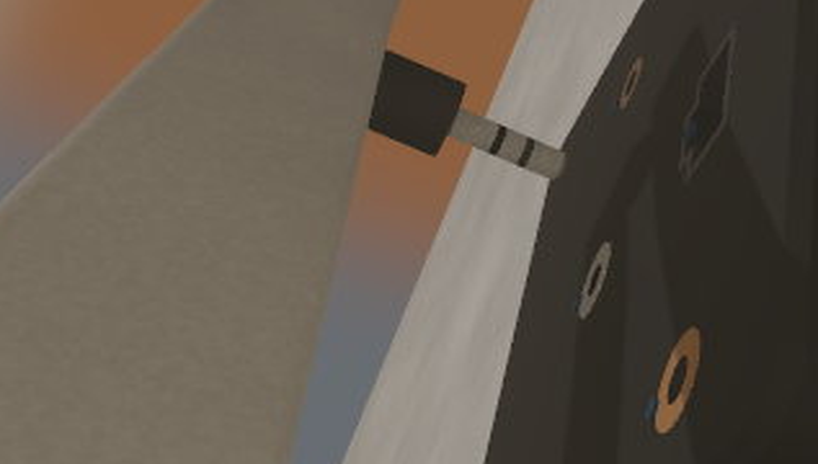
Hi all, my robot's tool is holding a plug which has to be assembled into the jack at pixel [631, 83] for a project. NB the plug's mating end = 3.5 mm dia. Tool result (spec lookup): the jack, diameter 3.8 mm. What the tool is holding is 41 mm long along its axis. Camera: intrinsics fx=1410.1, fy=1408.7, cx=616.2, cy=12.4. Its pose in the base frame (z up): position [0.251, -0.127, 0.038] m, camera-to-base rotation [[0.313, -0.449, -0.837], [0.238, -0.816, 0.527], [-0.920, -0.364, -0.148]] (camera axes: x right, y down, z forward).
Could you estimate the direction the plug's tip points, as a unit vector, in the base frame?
[-0.04, -0.03, -1.00]

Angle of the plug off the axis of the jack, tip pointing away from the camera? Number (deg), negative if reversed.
1

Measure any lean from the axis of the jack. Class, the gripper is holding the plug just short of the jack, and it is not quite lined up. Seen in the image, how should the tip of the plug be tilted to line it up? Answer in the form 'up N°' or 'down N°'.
up 3°

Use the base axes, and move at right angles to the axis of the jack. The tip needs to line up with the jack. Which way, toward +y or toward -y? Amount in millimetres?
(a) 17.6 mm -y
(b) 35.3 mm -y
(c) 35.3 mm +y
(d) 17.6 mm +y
d

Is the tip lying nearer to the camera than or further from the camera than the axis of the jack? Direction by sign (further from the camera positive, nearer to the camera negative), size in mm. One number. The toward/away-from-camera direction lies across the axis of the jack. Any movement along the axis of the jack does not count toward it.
-14.3

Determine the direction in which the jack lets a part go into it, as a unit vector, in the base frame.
[0.00, 0.00, -1.00]

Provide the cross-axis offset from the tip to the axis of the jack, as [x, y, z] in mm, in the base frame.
[-6.9, 17.6, 0.0]

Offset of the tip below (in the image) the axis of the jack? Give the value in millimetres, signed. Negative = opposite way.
12.4

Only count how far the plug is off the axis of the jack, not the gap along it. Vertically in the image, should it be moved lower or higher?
Higher

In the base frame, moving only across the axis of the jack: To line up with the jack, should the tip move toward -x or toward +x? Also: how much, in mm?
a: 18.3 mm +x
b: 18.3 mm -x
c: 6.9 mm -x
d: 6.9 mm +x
c

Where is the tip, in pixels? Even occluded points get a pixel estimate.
(562, 167)

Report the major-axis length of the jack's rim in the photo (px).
30

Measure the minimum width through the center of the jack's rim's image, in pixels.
5

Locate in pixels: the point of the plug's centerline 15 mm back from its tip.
(441, 116)

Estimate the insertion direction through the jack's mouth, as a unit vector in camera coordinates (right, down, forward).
[0.92, 0.36, 0.15]

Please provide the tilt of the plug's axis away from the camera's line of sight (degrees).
80

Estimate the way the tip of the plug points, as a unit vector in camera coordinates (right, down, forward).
[0.90, 0.40, 0.17]

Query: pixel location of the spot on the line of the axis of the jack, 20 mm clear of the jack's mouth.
(482, 25)

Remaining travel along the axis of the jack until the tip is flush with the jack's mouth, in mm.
6.5 mm

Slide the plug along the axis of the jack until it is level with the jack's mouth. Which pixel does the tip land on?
(614, 187)

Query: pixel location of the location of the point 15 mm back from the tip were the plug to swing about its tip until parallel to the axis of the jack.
(439, 121)

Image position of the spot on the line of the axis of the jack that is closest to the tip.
(583, 64)

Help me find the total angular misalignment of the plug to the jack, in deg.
3
